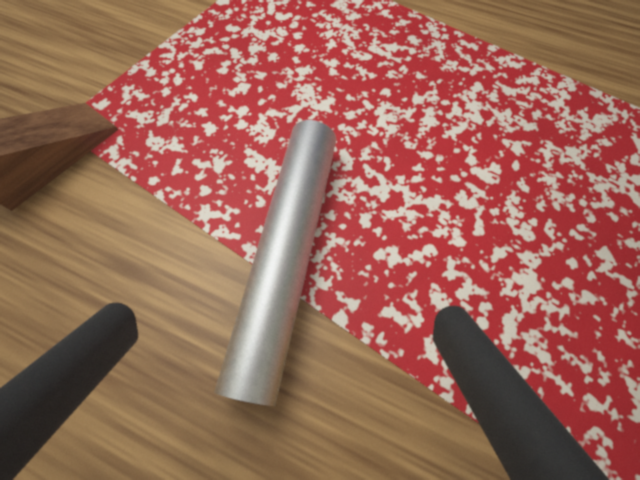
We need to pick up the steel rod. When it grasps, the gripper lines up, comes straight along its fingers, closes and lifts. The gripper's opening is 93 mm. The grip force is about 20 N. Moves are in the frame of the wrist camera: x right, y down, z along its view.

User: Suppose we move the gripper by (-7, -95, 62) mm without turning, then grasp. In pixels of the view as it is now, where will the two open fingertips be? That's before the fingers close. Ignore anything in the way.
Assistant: (191, 103) and (377, 105)

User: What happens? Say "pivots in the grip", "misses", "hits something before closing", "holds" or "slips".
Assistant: misses

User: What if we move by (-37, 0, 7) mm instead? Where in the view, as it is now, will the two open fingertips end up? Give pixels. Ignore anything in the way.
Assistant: (42, 317) and (315, 319)

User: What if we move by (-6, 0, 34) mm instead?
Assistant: (168, 302) and (390, 304)

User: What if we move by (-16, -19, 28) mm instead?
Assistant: (137, 259) and (368, 261)

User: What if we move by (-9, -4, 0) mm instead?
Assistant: (111, 311) and (402, 313)
